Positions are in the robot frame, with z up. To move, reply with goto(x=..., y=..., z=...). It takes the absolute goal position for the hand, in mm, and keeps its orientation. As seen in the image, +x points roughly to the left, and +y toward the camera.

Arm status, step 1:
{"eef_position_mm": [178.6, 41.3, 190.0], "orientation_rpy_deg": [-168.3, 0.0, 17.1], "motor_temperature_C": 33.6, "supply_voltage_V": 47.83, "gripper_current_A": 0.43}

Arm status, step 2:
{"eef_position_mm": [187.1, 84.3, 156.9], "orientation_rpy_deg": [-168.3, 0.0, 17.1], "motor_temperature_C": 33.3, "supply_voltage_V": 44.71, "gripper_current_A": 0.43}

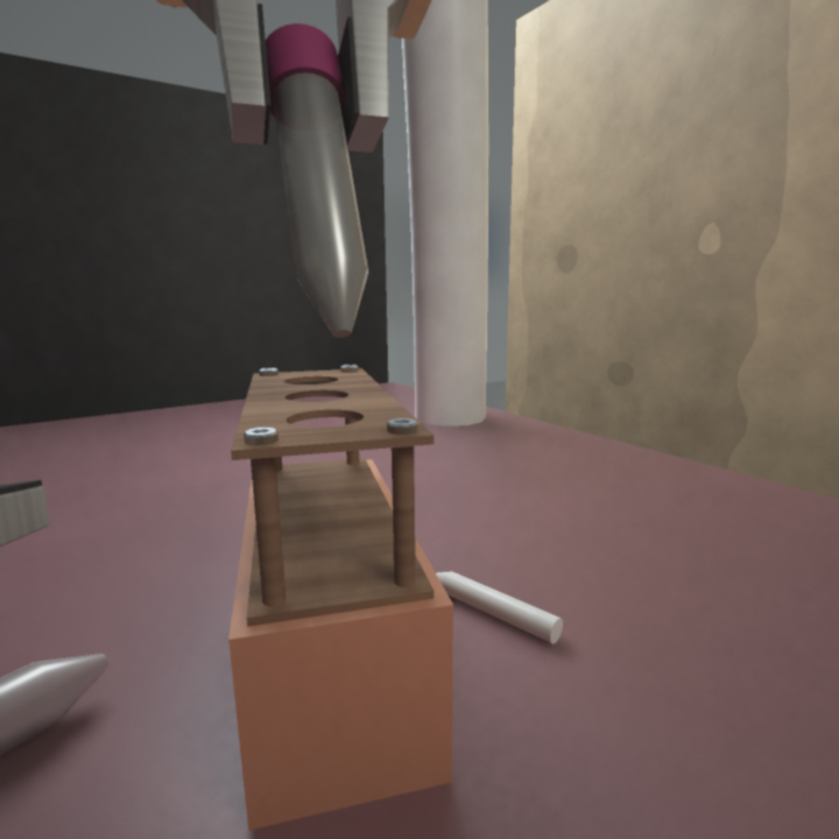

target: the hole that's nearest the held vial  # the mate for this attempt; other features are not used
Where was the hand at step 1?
[178.6, 41.3, 190.0]

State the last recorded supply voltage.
44.71 V

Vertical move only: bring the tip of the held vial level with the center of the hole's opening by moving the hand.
goto(x=187.1, y=84.3, z=137.4)

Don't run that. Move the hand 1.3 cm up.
goto(x=187.1, y=84.3, z=169.9)
